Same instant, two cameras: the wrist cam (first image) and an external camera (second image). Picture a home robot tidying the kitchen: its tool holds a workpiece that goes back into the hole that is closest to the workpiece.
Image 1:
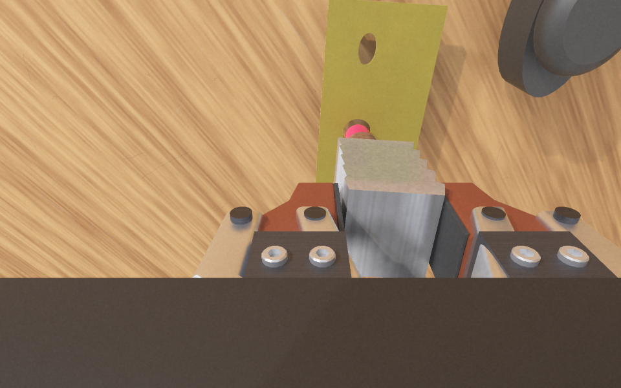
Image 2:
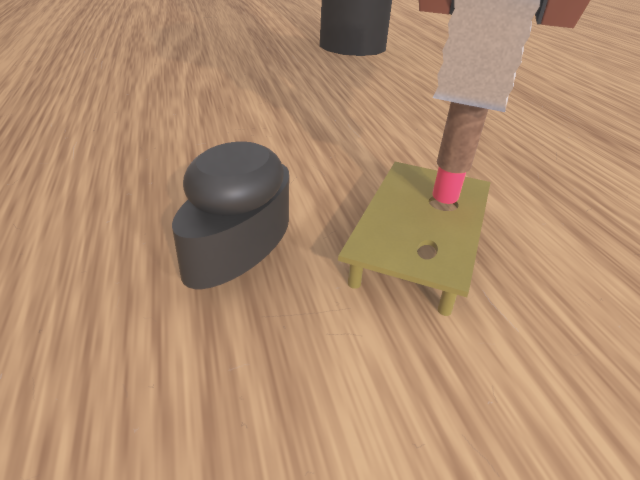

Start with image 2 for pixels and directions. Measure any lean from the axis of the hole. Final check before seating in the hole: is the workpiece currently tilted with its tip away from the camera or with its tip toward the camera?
It is tilted with its tip 5.1° away from the camera.
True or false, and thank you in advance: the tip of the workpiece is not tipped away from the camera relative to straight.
False
